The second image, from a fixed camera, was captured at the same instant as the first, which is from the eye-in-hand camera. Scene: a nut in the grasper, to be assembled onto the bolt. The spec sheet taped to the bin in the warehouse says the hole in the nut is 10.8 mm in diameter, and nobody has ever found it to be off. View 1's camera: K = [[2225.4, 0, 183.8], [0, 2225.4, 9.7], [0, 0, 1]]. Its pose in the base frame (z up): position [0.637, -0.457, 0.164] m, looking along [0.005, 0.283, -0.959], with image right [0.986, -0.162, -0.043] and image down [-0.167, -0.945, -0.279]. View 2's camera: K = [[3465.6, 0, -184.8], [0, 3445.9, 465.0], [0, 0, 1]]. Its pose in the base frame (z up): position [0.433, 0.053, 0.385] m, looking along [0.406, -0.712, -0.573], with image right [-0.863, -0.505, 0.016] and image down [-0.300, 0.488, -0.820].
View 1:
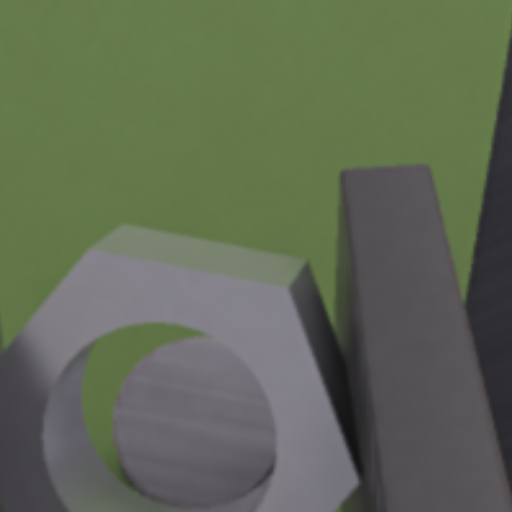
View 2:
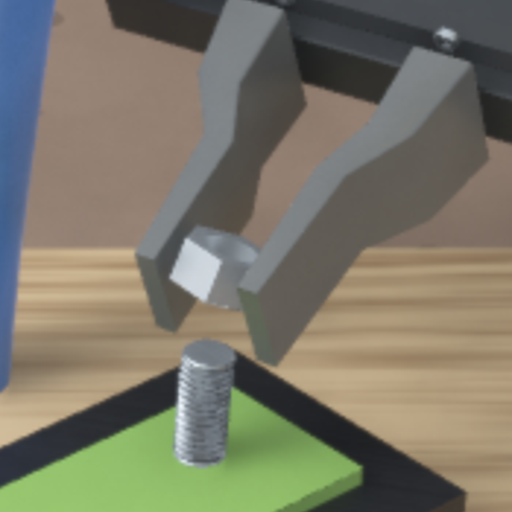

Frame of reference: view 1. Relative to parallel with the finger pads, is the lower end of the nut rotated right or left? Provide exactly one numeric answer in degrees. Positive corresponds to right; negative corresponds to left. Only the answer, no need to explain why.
10
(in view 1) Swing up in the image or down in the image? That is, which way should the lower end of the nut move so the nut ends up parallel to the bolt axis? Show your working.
Lower end at (188, 399)
10 mm back along its center line: (152, 448)
If it were straight, that would be at (179, 375)
The difference has a component of 71.7 px down in the image
At about 22.56 px/mm, that's 71.7 / 22.56 = 3.2 mm
Its rear end leans asin(3.2 / 10) = 19° that way, so its lower end points up in the image
Answer: Down
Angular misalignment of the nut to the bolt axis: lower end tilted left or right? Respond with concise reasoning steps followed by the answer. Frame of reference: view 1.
Lower end at (188, 399)
10 mm back along its center line: (152, 448)
If it were straight, that would be at (179, 375)
The difference has a component of 27.4 px left
At about 22.3 px/mm, that's 27.4 / 22.3 = 1.2 mm
Its rear end leans asin(1.2 / 10) = 7° that way, so its lower end points right
Answer: Right
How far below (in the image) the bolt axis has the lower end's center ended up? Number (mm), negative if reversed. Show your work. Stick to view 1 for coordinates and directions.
Lower end at (188, 399), bolt at (199, 423)
Gap along the axis ≈ 13.4 mm
Pushed straight on, it lands at (198, 427)
Its miss has a component of 3.4 px down in the image
Scale that way ≈ 18.42 px/mm
Offset = 3.4 / 18.42 = 0.2 mm
Answer: 0.2
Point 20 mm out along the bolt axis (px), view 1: (183, 380)
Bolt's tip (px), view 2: (209, 352)
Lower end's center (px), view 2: (215, 290)
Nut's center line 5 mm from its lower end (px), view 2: (225, 266)
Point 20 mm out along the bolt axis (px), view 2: (218, 259)
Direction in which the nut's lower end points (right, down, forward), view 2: [-0.31, 0.86, 0.40]
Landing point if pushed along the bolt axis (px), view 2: (209, 352)
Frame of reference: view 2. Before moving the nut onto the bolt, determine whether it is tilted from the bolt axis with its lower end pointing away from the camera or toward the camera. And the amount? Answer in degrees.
Toward, 12°
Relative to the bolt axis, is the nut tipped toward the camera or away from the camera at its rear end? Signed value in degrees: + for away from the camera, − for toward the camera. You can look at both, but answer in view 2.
12
